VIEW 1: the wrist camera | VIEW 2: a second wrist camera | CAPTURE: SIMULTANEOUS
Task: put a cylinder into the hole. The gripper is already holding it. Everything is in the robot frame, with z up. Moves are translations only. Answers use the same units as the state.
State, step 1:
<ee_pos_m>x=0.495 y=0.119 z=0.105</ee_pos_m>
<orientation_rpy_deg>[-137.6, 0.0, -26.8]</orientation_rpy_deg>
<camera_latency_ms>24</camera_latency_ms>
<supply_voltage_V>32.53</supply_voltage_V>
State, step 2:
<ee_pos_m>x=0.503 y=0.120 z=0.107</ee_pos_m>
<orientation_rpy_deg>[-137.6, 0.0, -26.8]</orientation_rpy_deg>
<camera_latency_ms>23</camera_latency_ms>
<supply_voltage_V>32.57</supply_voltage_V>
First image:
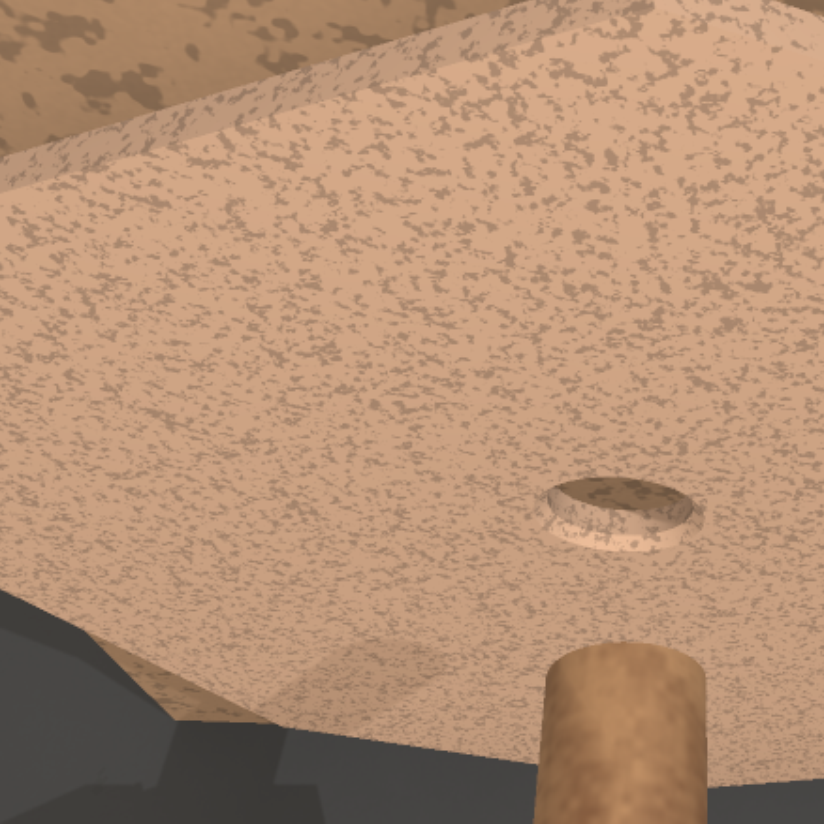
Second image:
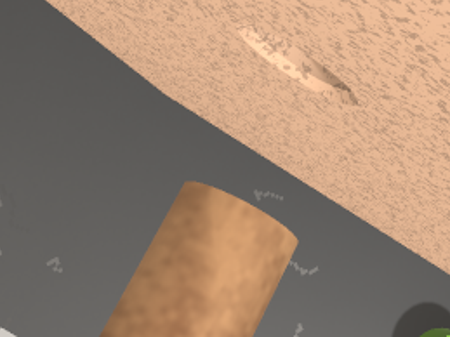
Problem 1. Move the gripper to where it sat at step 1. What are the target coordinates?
x=0.495 y=0.119 z=0.105
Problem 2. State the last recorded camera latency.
23 ms
